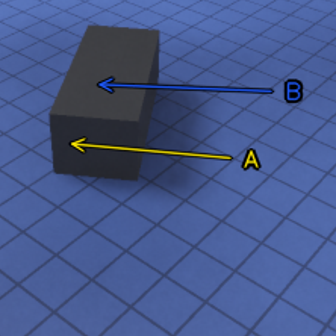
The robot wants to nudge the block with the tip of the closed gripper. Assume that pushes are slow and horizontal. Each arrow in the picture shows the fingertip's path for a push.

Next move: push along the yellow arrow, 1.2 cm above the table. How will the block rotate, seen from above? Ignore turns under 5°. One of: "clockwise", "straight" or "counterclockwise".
clockwise
